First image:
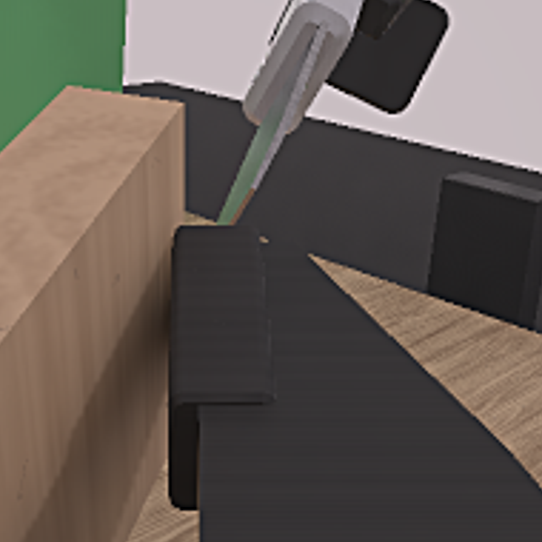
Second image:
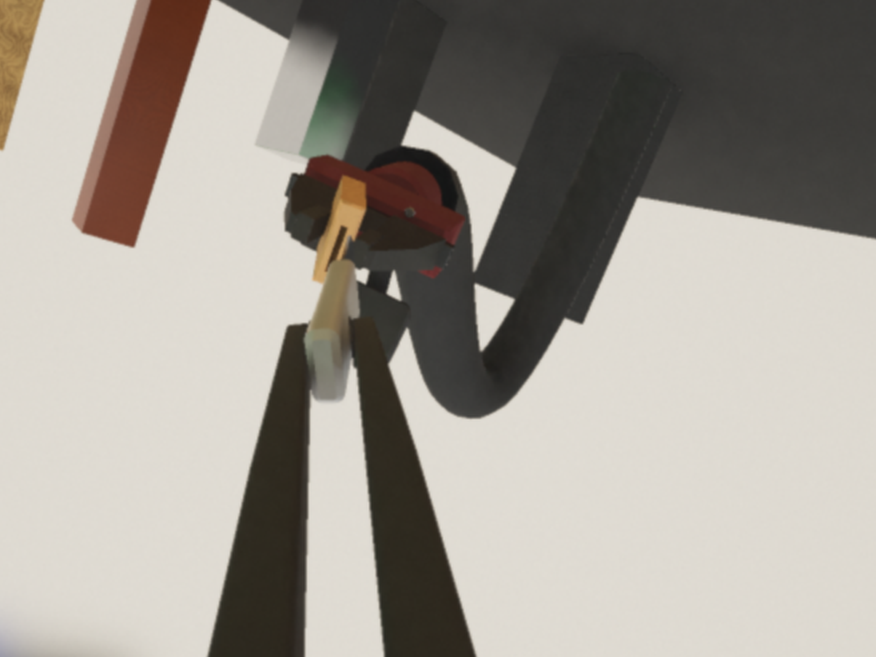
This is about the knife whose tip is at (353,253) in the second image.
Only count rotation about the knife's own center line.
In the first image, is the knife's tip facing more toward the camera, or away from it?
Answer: toward
